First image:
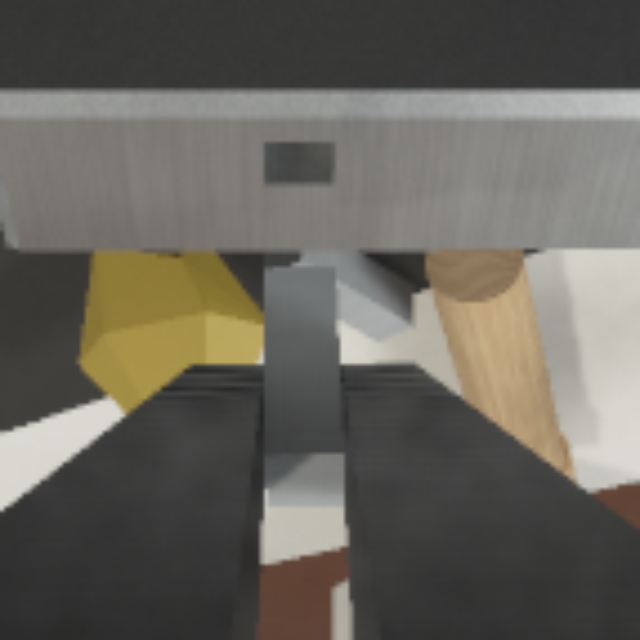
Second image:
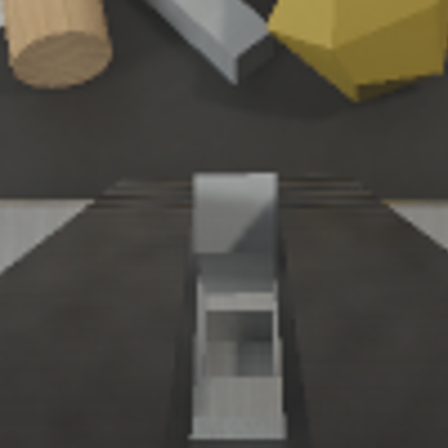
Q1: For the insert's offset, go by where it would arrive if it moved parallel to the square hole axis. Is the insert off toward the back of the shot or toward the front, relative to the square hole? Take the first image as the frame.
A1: Toward the back

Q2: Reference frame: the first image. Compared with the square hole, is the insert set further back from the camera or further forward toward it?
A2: Further back

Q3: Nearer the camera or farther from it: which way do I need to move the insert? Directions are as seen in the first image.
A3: Nearer the camera.

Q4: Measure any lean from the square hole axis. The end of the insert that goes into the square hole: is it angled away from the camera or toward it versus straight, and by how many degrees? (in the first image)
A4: Away from the camera, 16°

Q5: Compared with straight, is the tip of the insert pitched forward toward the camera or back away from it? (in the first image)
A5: The tip is pitched back away from the camera.

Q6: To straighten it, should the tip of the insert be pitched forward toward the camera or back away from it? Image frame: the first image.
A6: The tip should be pitched forward toward the camera.
